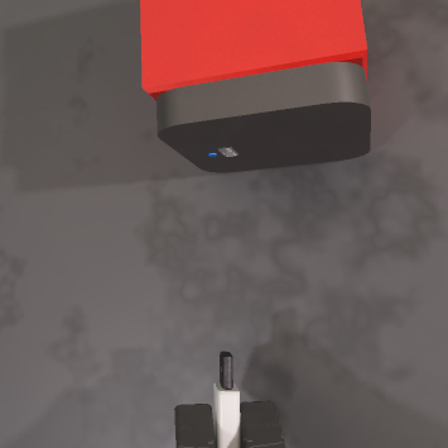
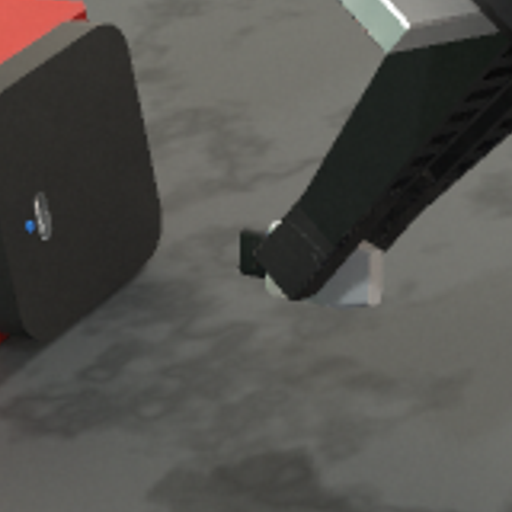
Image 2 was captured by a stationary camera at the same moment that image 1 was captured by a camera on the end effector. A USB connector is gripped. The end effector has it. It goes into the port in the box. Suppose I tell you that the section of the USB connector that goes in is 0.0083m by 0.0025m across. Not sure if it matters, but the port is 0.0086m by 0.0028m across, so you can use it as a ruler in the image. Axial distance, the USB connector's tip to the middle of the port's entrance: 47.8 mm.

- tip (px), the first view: x=226, y=353
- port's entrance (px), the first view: x=228, y=152
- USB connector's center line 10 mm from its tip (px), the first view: x=226, y=400
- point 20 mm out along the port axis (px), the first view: x=233, y=231
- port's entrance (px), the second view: x=42, y=216
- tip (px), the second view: x=243, y=250
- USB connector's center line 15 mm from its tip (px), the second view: x=311, y=264
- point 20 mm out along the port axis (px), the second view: x=128, y=229
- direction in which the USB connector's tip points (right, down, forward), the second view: [-0.74, -0.13, 0.66]
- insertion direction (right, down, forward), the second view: [-0.78, -0.10, 0.62]
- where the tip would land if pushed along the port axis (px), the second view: x=30, y=218
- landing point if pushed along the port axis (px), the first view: x=214, y=152
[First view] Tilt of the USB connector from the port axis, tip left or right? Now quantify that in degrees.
4° right
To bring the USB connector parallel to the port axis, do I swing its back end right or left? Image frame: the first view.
right
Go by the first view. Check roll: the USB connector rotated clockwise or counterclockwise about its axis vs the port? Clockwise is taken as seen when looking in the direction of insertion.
clockwise
